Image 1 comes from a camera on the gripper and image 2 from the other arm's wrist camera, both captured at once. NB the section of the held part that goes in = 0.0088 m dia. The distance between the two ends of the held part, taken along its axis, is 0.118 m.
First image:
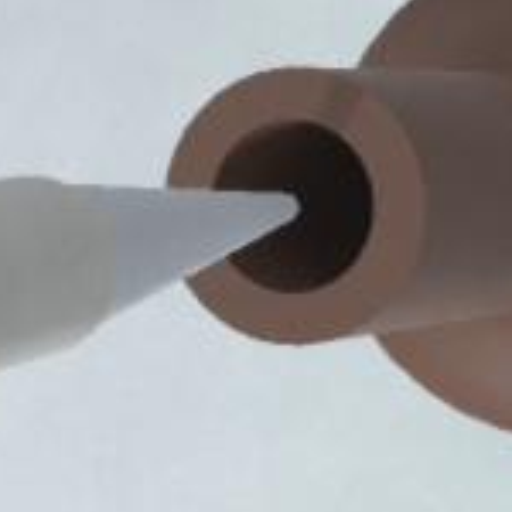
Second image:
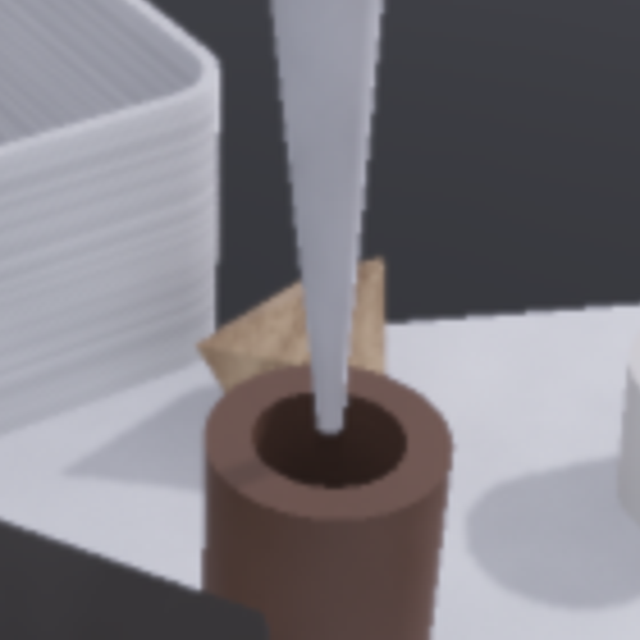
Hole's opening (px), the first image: [291, 206]
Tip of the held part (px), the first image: [285, 207]
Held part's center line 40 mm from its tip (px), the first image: [60, 259]
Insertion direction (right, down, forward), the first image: [0.54, -0.05, 0.84]
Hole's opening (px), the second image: [329, 438]
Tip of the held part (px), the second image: [329, 426]
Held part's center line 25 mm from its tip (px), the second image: [327, 100]
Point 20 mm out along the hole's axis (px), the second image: [345, 199]
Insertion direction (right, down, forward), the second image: [-0.09, 0.70, 0.71]
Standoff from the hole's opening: 1.1 mm
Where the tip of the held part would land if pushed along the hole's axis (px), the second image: [329, 438]
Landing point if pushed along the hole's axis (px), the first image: [291, 206]

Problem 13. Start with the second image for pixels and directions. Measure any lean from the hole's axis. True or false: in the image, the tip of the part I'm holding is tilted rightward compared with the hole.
True

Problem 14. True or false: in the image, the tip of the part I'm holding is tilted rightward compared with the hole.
True

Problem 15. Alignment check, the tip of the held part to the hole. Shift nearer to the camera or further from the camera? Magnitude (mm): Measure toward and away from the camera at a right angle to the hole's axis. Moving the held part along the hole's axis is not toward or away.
0.0 mm

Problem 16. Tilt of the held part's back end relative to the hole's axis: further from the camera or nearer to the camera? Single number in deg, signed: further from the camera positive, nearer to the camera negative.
4

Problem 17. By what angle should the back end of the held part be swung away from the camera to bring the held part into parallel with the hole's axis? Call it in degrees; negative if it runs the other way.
-4
